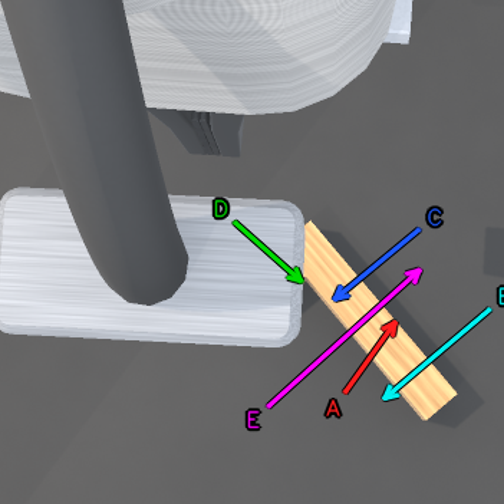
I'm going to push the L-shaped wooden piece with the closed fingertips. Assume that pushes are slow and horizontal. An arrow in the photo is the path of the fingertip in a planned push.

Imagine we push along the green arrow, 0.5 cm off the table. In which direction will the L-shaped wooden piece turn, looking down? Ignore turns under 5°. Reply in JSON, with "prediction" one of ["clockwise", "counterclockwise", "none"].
{"prediction": "none"}
